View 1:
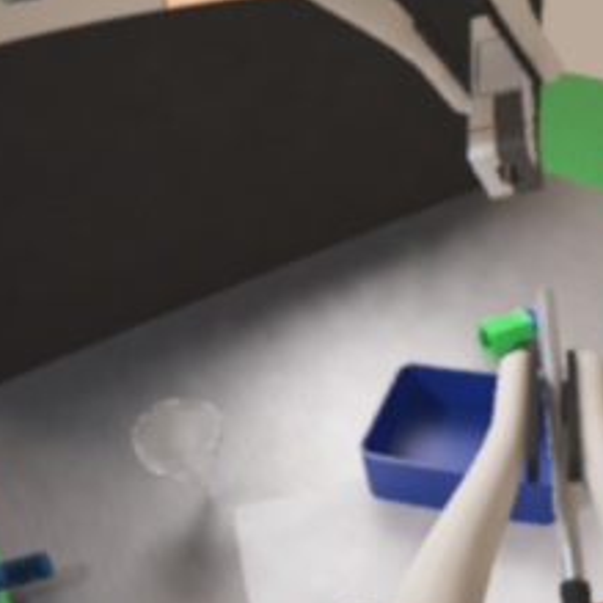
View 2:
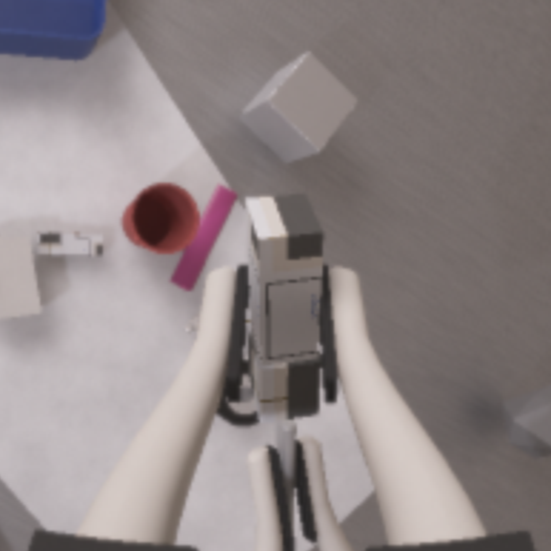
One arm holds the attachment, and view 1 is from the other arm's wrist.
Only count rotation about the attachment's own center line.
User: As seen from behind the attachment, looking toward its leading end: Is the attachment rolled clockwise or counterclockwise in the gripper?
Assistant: Counterclockwise
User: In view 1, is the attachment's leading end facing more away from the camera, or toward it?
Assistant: Toward
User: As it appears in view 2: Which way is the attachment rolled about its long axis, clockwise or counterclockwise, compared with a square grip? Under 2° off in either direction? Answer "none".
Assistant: Counterclockwise
